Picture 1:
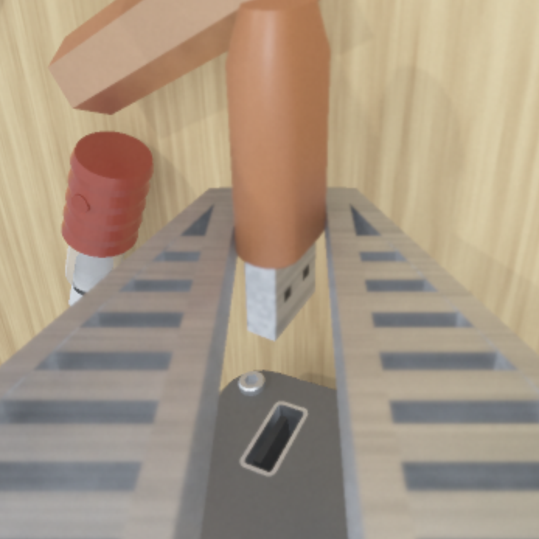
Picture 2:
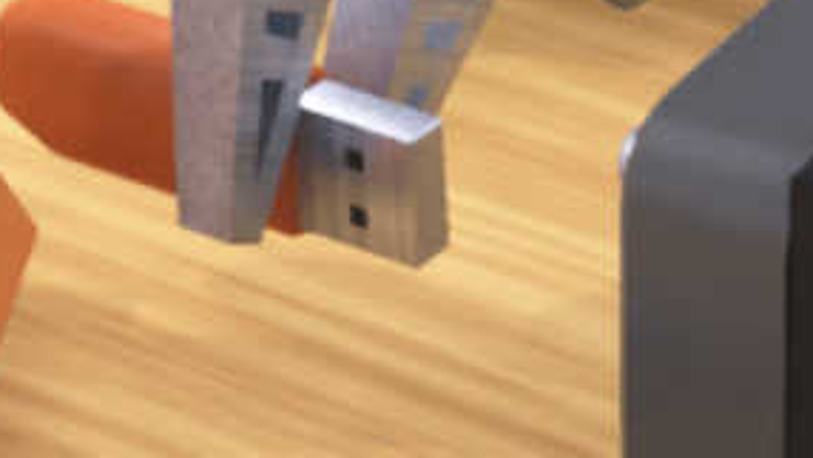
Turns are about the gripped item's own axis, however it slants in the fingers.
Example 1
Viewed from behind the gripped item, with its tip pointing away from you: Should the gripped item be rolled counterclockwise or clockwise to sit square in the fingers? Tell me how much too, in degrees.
counterclockwise, 28 deg
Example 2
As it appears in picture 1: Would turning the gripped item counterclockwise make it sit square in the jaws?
yes
